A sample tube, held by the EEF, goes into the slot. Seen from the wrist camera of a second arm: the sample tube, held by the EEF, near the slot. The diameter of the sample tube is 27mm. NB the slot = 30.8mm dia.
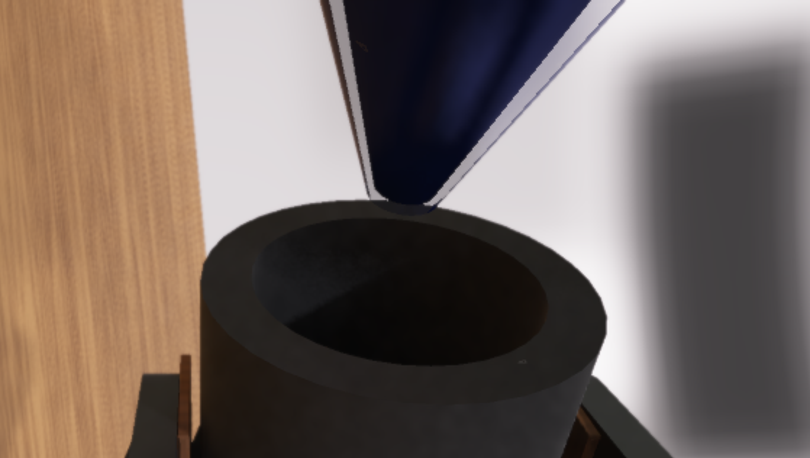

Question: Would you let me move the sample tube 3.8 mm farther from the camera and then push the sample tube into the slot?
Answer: No. Tilt the sample tube's tail end 5° left and 7° farther from the camera, pivoting on its leading end. Then make that move, and guide it straight in.
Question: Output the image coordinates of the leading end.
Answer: (402, 195)
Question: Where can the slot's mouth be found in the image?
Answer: (395, 280)
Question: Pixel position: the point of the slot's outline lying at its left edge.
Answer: (255, 261)
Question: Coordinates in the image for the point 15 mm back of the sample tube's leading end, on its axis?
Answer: (444, 35)
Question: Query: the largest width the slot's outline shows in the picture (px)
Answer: 299 px
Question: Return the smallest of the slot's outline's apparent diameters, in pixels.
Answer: 143 px
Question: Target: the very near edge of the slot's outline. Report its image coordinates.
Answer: (381, 362)
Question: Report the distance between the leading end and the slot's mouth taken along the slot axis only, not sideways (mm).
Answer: 11.3 mm
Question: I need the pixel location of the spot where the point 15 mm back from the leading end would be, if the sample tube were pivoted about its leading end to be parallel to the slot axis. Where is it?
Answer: (430, 27)
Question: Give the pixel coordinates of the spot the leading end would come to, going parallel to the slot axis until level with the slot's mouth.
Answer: (385, 297)
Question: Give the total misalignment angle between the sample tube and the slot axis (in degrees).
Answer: 9°
